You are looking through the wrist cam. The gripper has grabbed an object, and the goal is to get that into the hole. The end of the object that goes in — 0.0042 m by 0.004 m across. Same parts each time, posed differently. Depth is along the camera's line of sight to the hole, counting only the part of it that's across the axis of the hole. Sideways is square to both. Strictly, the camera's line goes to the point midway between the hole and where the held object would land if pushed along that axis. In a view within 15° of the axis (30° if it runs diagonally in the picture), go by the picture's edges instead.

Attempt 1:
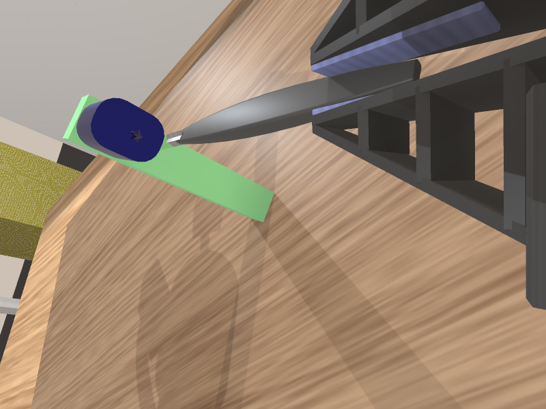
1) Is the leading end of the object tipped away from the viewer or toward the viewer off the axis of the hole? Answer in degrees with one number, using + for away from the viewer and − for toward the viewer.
-4
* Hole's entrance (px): (136, 135)

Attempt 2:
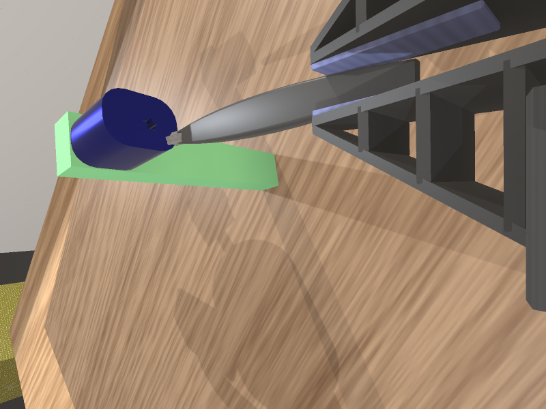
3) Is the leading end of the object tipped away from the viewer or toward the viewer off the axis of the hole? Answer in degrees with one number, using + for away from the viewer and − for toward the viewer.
+13
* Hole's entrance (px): (151, 123)

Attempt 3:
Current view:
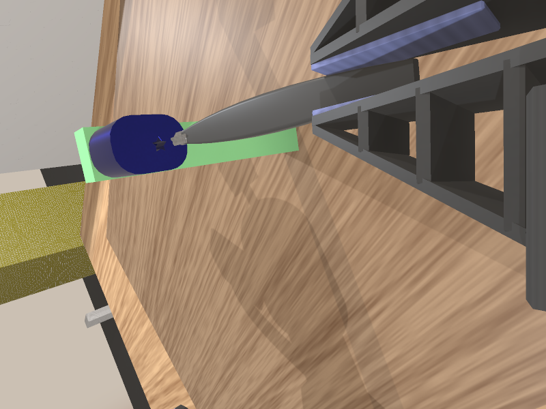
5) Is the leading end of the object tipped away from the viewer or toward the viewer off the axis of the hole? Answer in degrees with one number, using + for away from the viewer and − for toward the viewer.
0
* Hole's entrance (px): (159, 144)

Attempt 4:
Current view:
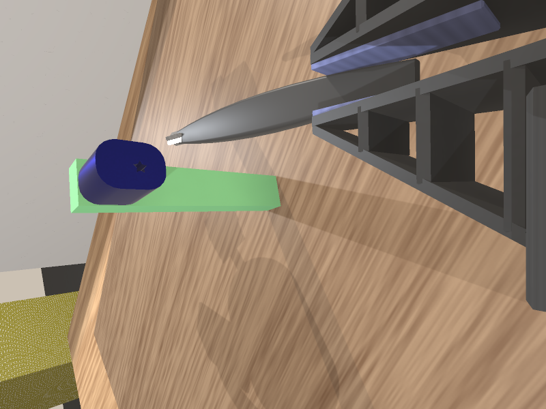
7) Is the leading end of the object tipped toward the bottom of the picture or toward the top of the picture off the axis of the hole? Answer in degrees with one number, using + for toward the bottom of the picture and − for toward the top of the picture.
-14
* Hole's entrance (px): (140, 166)

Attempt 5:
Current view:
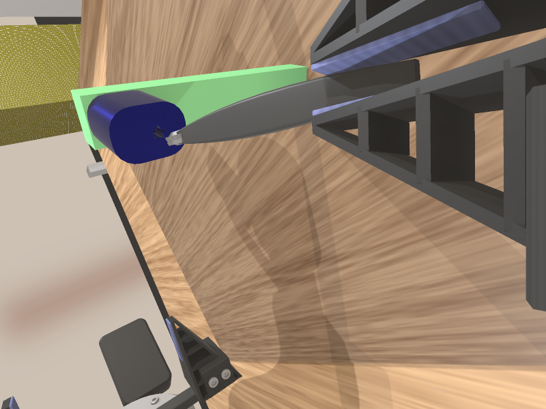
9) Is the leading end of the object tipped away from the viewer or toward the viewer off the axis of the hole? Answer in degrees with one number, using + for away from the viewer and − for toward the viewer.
+9
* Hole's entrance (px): (159, 133)

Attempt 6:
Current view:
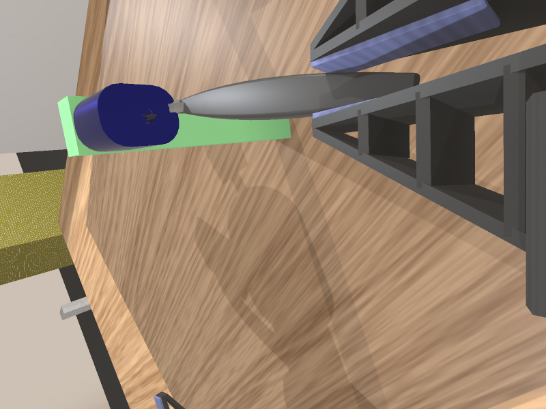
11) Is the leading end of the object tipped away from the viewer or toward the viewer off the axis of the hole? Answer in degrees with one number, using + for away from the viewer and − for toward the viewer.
+5
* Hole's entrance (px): (150, 117)

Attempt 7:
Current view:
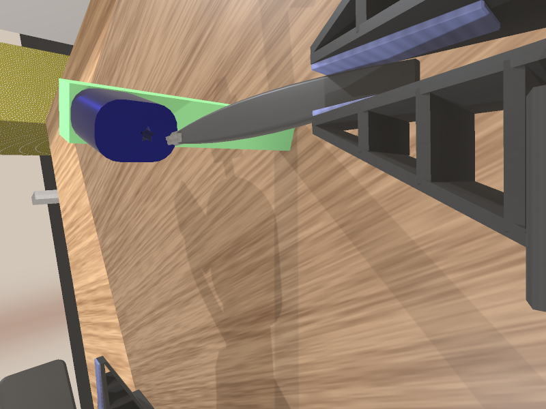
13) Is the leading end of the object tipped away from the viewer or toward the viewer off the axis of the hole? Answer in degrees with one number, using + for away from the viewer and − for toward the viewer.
+9
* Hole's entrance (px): (147, 135)

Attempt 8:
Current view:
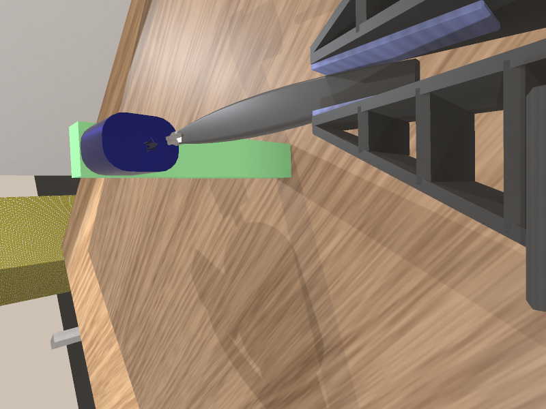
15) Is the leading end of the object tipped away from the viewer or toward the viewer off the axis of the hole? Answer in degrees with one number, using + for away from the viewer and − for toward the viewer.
0
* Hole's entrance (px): (151, 145)
